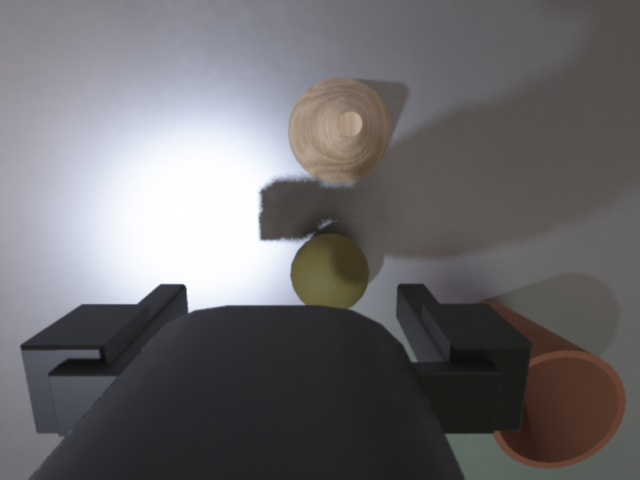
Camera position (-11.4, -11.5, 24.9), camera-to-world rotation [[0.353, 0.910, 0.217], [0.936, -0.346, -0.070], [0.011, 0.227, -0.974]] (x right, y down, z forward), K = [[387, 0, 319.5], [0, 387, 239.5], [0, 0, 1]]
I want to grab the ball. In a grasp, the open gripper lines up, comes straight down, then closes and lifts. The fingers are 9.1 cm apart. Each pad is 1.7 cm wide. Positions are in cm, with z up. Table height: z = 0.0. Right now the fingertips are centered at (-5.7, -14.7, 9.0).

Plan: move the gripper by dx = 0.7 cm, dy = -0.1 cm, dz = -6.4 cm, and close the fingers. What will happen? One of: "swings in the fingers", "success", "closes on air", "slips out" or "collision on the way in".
success

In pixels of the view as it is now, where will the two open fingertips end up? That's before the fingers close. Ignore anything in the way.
(224, 271) and (376, 271)

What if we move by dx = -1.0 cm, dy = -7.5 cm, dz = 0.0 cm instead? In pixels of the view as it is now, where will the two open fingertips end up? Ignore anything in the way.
(24, 338) and (230, 337)

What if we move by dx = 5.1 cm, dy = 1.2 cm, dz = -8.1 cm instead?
(276, 316) and (412, 315)

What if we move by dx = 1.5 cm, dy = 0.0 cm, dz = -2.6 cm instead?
(217, 308) and (395, 307)
